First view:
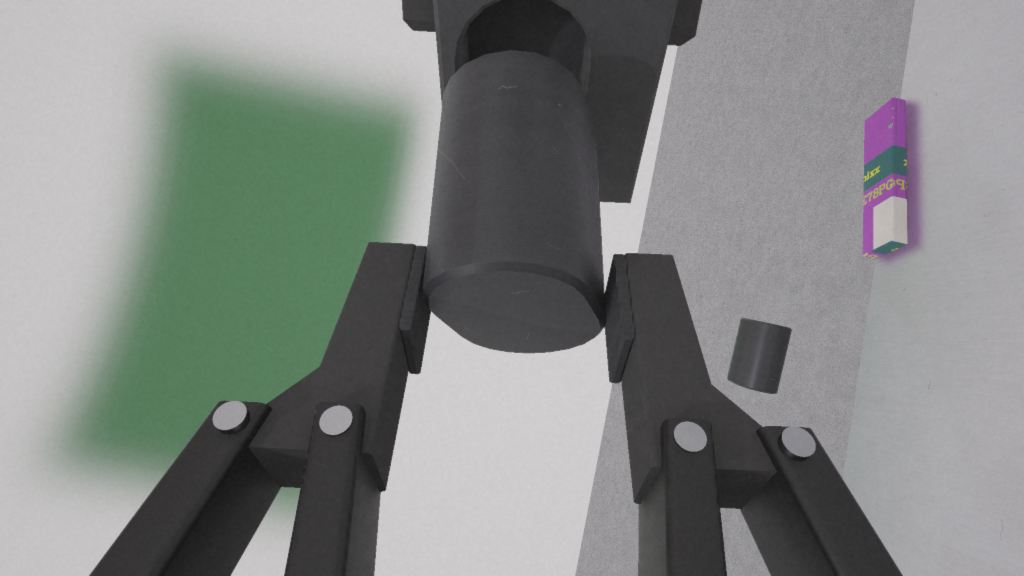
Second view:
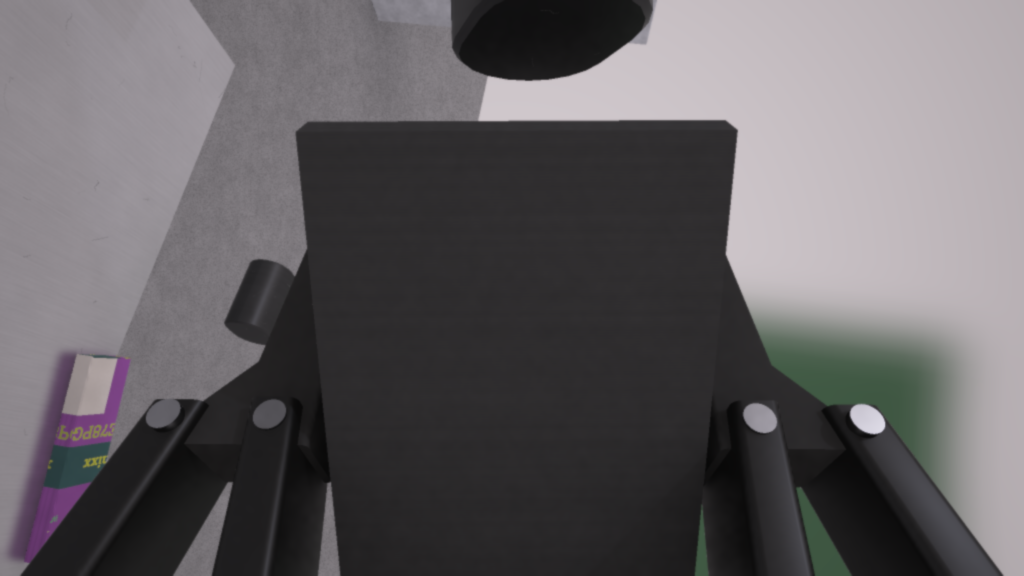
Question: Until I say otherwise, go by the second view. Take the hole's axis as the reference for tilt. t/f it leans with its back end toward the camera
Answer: false
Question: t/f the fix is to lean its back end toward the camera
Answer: true
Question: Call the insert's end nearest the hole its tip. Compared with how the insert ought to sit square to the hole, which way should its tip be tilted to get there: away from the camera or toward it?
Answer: Away from the camera
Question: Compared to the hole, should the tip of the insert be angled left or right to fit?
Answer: Left.
